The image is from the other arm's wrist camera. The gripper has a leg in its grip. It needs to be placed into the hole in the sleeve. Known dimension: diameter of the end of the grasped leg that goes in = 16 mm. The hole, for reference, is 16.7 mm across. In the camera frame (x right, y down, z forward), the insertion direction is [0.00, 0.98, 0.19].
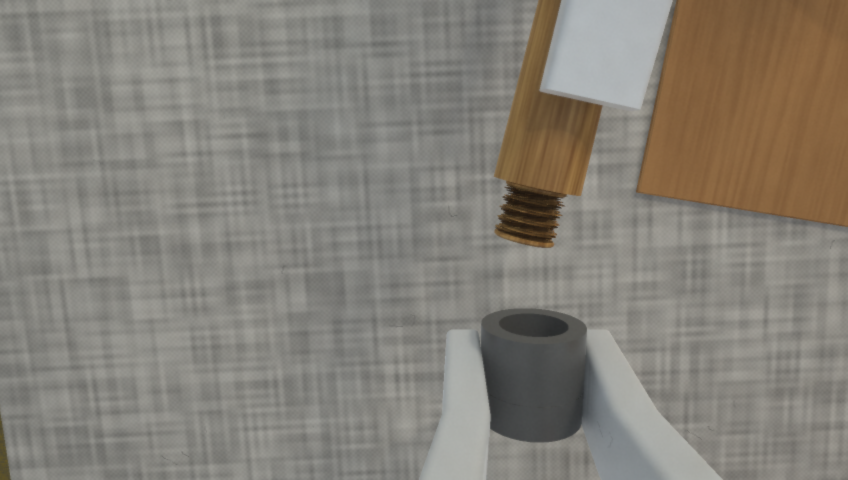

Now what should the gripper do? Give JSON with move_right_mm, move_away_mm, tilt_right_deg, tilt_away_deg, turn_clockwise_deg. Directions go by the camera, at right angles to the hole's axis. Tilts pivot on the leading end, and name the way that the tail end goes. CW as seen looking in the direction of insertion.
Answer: {"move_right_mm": 3.2, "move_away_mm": -9.8, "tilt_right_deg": -12, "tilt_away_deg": -3, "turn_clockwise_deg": 0}
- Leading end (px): [523, 240]
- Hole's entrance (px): [533, 324]
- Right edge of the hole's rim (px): [568, 326]
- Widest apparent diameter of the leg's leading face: 58 px
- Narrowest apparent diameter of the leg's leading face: 8 px
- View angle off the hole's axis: 71°
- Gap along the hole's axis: 18.9 mm
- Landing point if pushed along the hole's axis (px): [521, 311]
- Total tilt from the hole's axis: 12°
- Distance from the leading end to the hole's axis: 10.3 mm
